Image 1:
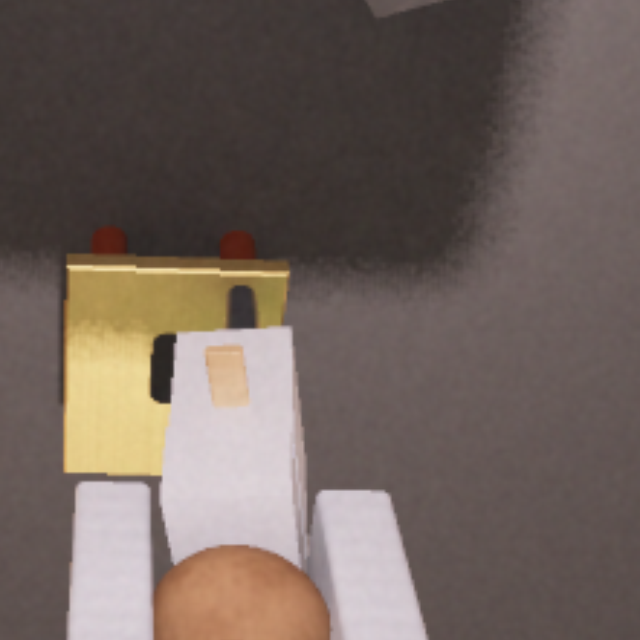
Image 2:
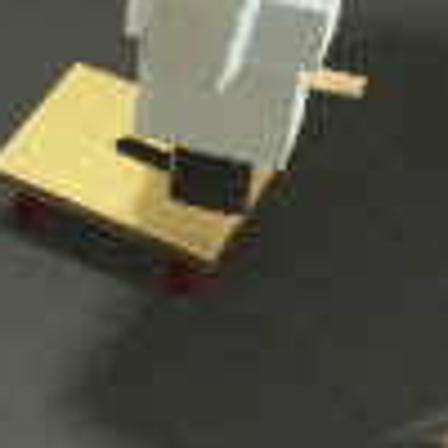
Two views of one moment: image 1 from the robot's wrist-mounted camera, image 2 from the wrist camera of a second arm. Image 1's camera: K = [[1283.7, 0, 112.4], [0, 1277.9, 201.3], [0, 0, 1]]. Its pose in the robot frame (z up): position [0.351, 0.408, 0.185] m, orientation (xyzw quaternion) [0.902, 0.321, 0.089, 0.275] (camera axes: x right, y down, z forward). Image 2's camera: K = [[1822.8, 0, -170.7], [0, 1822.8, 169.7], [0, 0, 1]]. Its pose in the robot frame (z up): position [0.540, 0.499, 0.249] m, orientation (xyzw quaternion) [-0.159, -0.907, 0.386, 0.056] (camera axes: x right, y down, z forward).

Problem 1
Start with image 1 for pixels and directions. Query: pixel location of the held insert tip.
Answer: (244, 319)
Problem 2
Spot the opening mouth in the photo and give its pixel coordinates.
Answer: (167, 369)
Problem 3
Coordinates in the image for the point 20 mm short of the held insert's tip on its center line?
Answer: (242, 433)
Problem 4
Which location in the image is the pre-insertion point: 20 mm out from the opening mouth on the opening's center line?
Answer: (170, 475)
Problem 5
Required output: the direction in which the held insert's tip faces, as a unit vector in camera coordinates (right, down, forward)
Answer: [0.10, -0.59, 0.80]
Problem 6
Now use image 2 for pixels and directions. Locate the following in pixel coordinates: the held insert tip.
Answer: (206, 201)
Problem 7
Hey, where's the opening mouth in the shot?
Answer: (152, 156)
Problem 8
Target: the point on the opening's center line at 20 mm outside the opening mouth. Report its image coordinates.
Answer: (166, 58)
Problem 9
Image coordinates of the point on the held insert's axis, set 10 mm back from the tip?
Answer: (214, 148)
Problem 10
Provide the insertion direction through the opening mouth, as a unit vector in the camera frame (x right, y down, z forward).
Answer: [0.02, 0.72, 0.70]
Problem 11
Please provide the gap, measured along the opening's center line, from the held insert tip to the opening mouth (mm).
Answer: 5
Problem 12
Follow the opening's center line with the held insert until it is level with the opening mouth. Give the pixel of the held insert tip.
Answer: (203, 223)
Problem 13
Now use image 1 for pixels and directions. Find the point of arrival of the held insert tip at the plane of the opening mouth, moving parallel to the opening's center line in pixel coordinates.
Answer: (242, 297)
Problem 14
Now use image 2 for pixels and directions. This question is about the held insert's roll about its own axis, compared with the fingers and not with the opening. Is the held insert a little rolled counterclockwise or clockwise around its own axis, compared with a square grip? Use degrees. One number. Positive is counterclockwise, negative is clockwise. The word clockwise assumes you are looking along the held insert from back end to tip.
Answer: 11
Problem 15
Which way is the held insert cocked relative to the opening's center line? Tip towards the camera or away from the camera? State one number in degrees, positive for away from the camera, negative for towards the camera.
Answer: -5
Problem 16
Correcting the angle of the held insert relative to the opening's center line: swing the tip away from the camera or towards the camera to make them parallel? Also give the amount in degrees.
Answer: 5° away
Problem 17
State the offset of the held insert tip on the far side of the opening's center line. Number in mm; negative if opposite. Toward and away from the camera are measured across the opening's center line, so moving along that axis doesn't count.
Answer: -13
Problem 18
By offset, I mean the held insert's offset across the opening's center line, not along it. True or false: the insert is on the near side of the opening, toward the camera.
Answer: True
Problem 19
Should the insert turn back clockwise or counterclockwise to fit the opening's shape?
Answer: clockwise
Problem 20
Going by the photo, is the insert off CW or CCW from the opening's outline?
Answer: It's off 11° CCW.
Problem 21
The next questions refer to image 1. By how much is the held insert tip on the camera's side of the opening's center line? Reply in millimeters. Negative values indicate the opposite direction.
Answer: 12
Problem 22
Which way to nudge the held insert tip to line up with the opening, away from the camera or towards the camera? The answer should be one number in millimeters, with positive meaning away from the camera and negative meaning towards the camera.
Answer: 12
